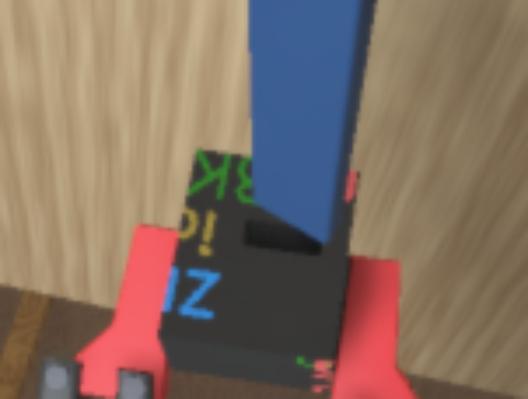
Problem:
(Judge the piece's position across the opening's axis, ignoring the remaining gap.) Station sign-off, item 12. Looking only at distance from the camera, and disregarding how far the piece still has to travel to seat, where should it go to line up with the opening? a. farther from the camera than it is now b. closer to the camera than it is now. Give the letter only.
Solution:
a
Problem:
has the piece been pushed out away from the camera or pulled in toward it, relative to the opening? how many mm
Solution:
pulled in toward the camera, 4.5 mm
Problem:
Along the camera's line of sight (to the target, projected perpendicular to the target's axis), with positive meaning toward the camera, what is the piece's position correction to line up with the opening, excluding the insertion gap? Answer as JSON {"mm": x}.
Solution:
{"mm": -4.5}
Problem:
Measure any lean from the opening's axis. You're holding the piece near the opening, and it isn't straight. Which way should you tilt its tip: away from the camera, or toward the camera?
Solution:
away
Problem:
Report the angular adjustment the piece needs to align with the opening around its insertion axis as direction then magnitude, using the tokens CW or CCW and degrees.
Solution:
CCW 24
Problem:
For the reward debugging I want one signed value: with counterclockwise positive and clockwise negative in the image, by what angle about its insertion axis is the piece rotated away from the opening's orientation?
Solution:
-24°
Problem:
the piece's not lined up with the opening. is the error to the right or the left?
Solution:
to the right
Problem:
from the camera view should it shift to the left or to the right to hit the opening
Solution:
to the left
